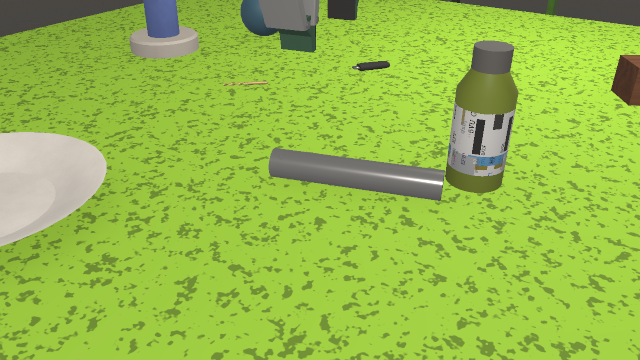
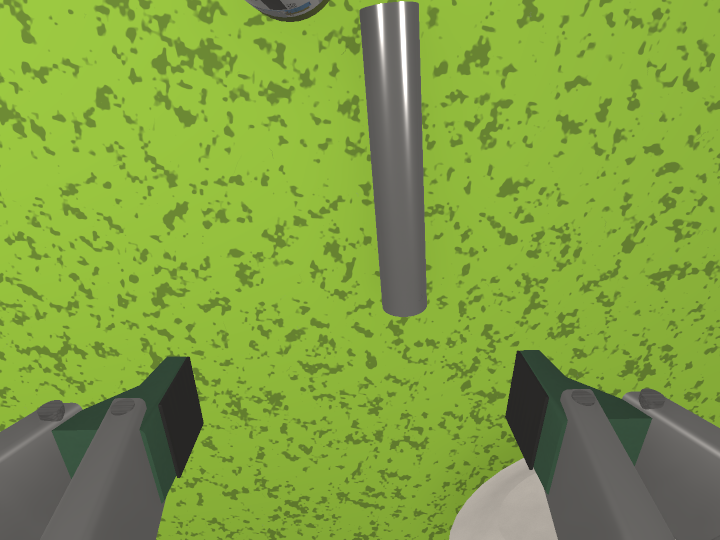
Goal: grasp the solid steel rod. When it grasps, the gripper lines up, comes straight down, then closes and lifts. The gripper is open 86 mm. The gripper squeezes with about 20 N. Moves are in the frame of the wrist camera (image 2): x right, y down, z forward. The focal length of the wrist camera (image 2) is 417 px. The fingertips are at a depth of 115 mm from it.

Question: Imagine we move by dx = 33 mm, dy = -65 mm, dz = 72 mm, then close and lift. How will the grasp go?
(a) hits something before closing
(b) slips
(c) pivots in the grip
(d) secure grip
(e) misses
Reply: b

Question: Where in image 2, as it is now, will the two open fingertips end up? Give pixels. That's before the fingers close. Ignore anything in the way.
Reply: [334, 197] and [526, 195]

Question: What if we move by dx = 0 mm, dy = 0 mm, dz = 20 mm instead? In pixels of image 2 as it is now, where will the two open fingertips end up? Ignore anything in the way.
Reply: [223, 372] and [489, 367]

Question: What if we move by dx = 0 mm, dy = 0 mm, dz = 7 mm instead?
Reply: [207, 382] and [501, 377]

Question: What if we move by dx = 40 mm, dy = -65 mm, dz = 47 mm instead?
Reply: [347, 186] and [568, 183]

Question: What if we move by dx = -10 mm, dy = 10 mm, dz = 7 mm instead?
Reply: [172, 416] and [466, 410]
